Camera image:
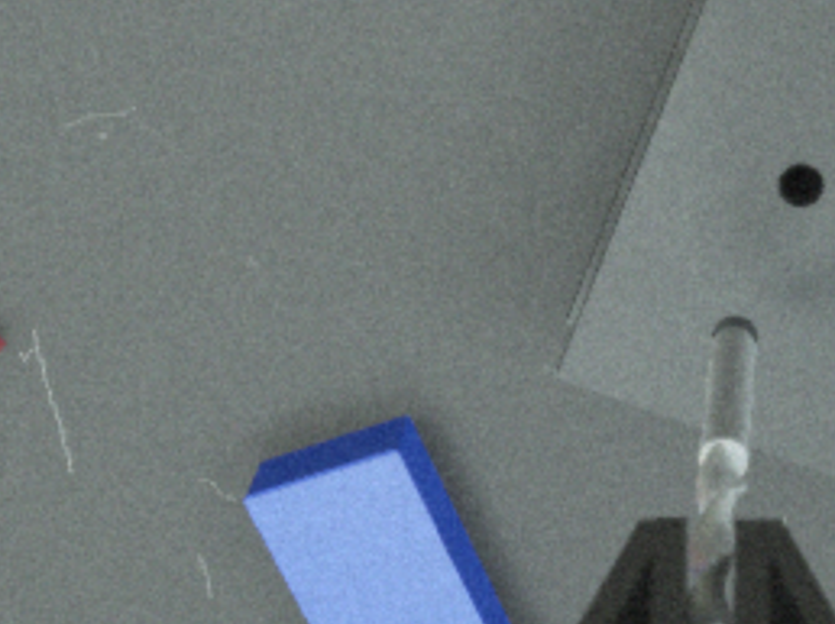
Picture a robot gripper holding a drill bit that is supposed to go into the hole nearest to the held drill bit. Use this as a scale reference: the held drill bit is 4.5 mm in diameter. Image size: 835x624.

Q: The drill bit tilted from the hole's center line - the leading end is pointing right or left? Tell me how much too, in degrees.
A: right, 1°

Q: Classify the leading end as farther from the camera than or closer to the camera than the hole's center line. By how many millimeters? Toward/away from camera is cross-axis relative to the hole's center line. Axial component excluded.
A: closer, 4.6 mm

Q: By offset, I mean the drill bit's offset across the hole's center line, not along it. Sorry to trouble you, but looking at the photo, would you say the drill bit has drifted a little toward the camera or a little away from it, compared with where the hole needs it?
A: toward

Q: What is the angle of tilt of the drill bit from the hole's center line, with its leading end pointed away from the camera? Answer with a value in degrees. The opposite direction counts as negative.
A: 0

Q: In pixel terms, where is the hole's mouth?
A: [734, 336]

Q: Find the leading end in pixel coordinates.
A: [733, 344]

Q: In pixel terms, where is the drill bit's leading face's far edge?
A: [732, 360]

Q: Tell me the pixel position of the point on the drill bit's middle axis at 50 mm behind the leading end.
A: [711, 607]

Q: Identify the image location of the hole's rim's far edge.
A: [734, 356]

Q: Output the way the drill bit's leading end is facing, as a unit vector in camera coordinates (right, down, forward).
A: [0.05, -0.48, 0.88]

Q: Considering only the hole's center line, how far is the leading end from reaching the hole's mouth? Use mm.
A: 11.8 mm

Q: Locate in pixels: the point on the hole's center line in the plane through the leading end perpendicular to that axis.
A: [733, 385]

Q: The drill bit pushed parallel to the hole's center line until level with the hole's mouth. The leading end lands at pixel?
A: [734, 297]
